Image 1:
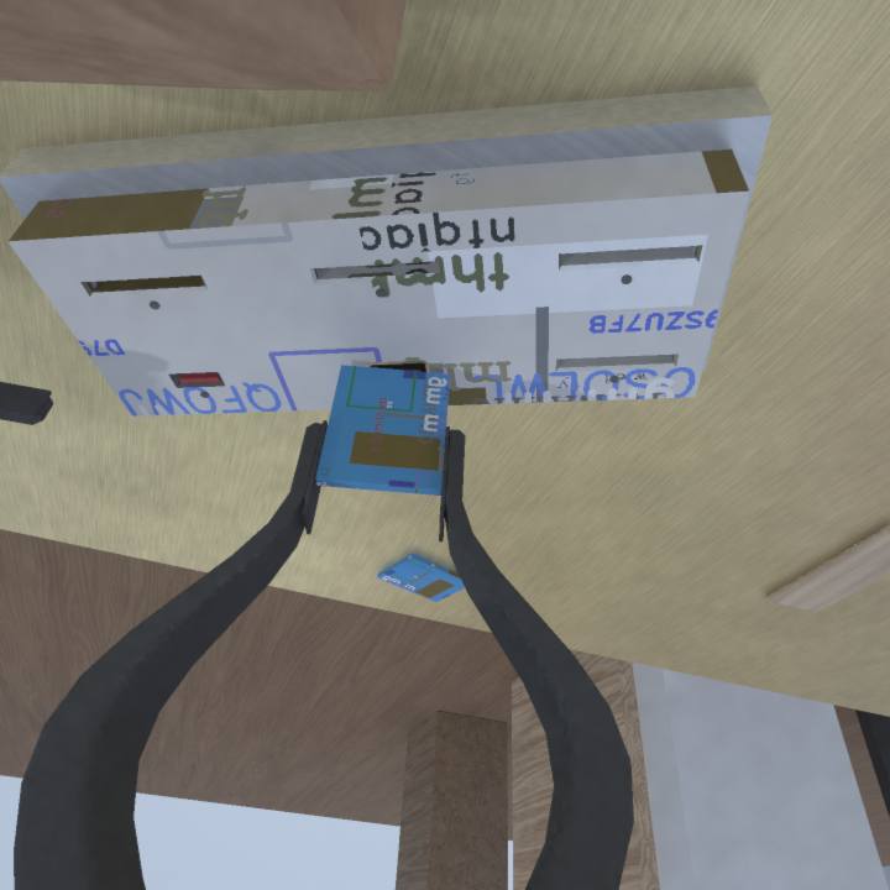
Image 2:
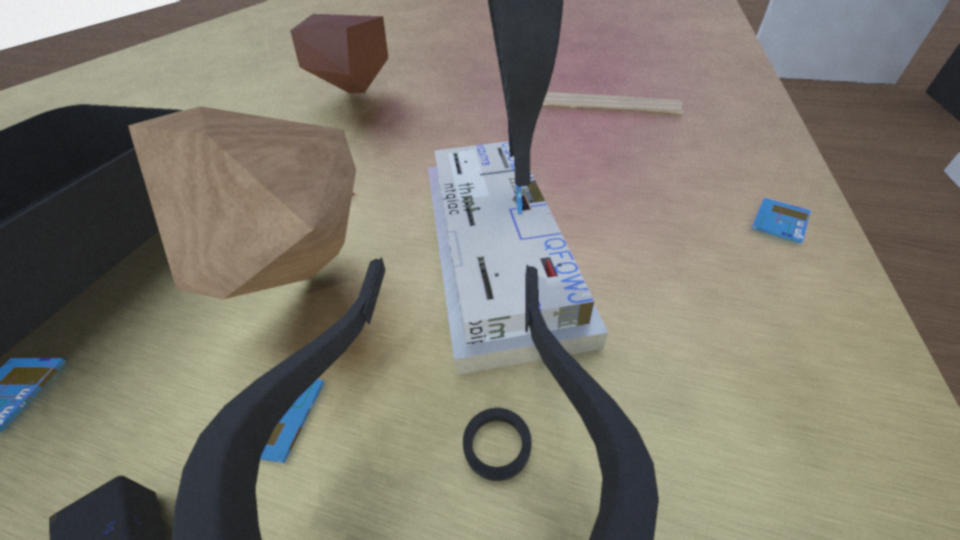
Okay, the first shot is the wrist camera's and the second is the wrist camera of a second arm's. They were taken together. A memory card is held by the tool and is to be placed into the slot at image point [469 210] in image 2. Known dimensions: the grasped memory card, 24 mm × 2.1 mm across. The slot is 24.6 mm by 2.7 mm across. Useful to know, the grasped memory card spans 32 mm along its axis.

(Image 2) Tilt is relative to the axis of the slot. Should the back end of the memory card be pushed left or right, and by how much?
Right, 1.9°
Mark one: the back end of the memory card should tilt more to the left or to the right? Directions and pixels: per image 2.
right
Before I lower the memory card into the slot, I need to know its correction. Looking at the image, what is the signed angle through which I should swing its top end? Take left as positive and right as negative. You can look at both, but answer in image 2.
-1.9°
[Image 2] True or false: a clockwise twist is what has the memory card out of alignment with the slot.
True
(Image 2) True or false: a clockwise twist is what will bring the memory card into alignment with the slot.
False
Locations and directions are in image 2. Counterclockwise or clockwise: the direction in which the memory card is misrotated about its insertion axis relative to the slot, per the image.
clockwise
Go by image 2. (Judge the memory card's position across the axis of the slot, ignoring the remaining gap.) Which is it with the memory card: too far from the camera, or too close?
Too far from the camera, 3.9 mm.
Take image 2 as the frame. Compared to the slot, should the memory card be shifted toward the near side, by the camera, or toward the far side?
Toward the near side, 3.9 mm.
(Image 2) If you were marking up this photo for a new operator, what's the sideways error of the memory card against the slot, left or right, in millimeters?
Right, 24.9 mm
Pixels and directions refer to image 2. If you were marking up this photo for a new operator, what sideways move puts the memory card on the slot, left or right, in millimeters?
Left, 24.9 mm
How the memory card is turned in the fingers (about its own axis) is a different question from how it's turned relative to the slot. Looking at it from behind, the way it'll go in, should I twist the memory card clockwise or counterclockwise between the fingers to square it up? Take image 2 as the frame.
counterclockwise
